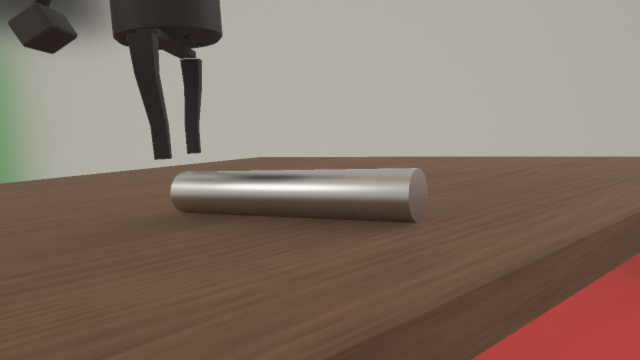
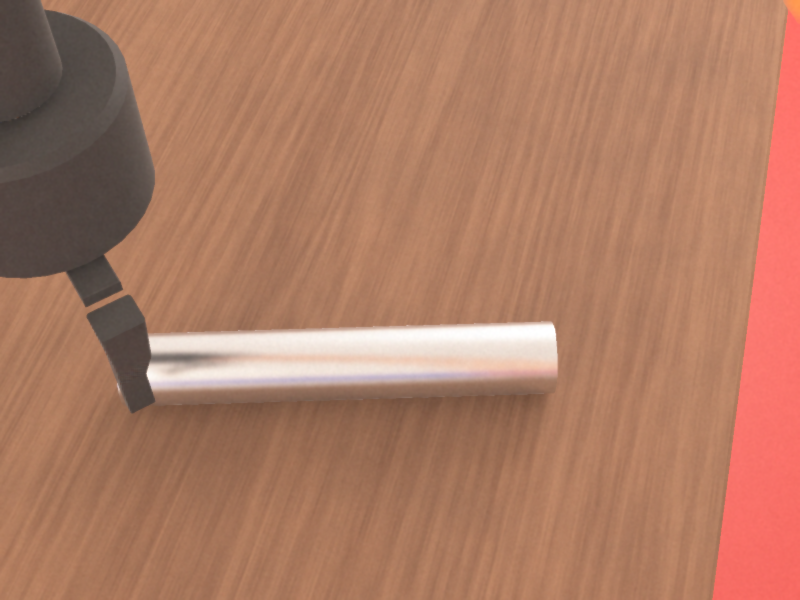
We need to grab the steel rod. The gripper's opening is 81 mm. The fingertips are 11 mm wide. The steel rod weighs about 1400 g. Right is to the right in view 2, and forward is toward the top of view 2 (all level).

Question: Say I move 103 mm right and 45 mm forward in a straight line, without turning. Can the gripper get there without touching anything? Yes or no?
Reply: Yes
